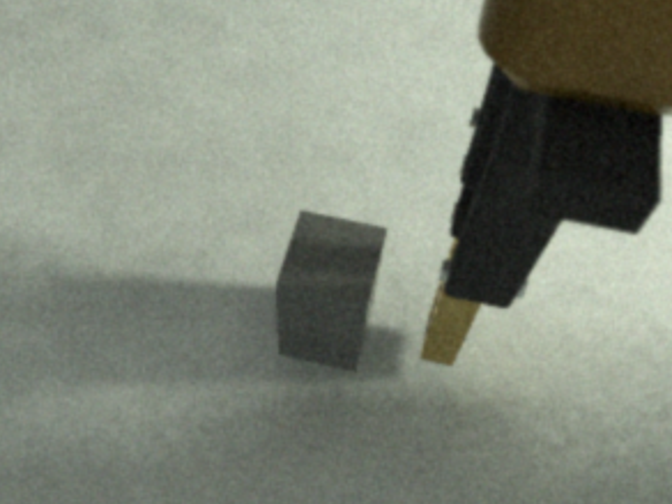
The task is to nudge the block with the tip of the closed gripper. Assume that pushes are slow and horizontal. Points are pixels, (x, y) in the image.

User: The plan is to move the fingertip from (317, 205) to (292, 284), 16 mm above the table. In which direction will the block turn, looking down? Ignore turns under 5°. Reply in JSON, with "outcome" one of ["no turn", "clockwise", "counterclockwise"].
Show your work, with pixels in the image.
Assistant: In the image, it goes mostly down.
The center of mass is at (329, 295). Projected to the push's height, it's at (329, 301).
The push's line passes left of the center of mass.
Pushing down, left of the center of mass, turns it counterclockwise.
Answer: {"outcome": "counterclockwise"}
